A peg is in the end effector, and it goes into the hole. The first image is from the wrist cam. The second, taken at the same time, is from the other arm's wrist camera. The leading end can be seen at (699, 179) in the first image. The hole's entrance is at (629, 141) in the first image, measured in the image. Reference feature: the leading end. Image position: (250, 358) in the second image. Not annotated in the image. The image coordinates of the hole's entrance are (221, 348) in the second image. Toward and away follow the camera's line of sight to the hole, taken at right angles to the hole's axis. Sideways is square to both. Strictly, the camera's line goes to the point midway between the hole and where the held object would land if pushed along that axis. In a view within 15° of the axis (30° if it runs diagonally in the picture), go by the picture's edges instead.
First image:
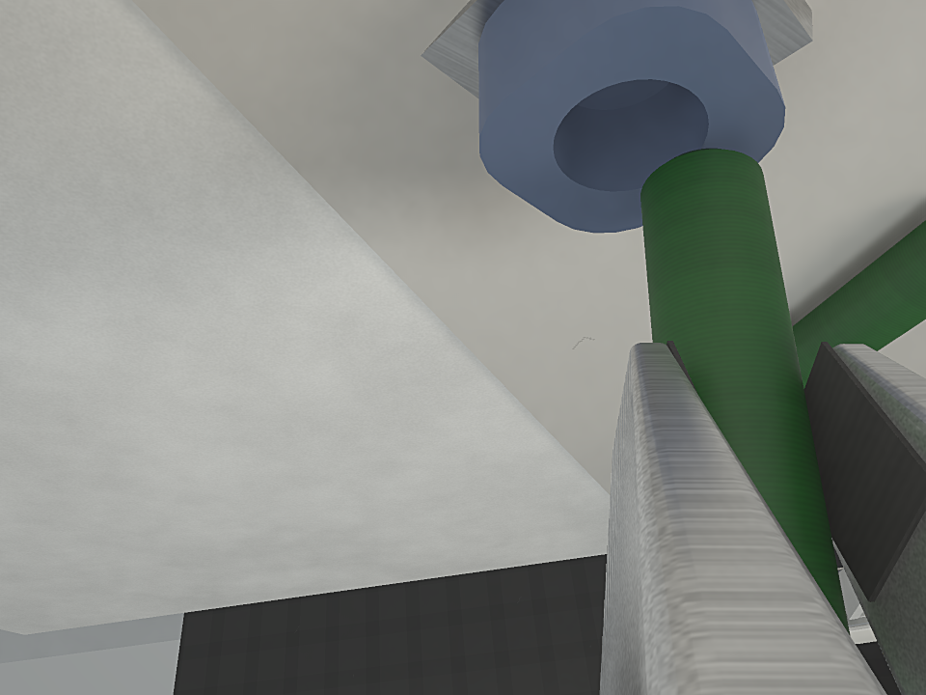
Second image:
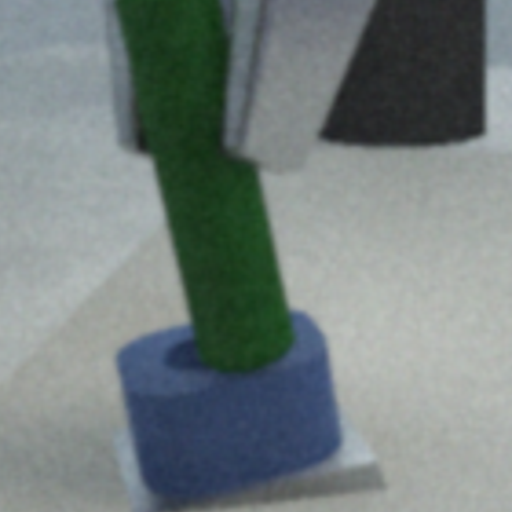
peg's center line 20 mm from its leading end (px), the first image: (714, 292)
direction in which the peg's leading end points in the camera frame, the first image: [0.05, -0.90, 0.44]
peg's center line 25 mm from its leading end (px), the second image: (220, 228)
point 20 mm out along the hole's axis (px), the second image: (203, 247)
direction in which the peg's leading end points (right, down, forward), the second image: [0.17, 0.94, 0.28]
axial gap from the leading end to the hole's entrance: 1.6 mm
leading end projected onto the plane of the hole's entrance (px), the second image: (251, 366)
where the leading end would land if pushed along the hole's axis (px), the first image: (697, 171)
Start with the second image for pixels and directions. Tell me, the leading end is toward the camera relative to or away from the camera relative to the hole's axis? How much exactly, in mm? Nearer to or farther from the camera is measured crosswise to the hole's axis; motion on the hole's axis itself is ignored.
12.6 mm toward
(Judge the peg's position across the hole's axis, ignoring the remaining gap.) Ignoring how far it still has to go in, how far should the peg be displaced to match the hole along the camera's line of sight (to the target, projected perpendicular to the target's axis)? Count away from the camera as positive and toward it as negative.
+12.6 mm
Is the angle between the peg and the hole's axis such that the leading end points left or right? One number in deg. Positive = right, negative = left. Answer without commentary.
+3
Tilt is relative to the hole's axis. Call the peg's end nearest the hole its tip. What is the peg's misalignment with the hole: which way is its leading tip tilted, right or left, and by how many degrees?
Right, 3 degrees
